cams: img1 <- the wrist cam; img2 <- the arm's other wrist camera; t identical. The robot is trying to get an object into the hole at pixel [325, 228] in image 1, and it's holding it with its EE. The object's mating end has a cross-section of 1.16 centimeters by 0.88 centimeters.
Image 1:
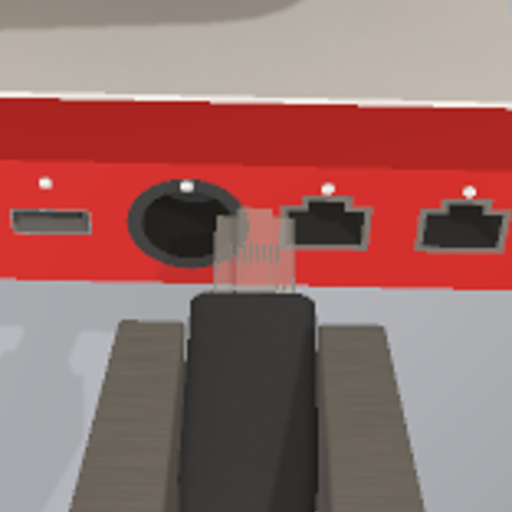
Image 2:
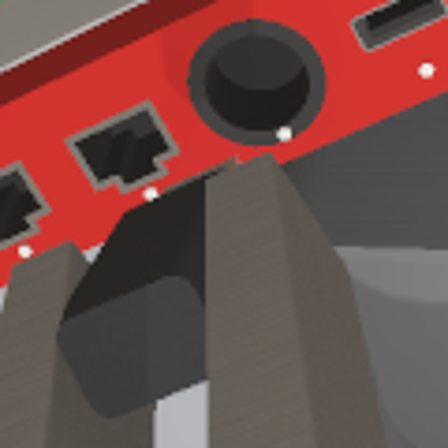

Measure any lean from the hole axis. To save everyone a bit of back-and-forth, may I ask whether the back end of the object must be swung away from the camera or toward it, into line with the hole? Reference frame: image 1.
Toward

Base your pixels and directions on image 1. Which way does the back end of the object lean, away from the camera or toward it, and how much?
Away from the camera, 11.1 degrees.

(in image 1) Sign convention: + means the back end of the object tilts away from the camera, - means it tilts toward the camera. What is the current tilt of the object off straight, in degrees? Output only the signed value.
+11.1

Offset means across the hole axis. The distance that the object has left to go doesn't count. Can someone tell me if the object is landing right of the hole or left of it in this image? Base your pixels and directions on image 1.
It's landing left of it.

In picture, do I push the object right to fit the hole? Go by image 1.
Yes

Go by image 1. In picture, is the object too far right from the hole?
No

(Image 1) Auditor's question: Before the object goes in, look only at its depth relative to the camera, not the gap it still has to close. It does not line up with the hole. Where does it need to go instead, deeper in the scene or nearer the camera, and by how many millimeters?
Deeper in the scene, 8.7 mm
